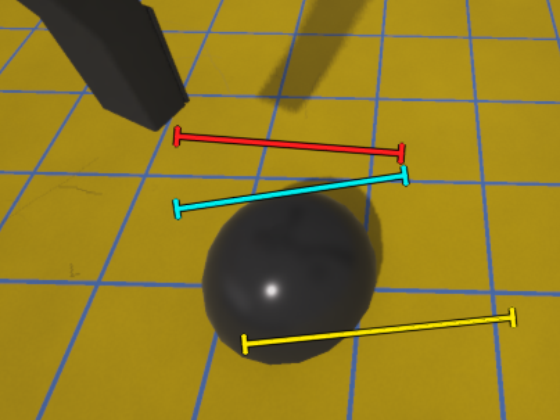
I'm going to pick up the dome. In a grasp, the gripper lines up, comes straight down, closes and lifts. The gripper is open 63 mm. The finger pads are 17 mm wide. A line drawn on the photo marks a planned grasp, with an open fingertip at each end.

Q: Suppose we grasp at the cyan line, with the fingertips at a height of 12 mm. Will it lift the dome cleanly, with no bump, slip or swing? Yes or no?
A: No
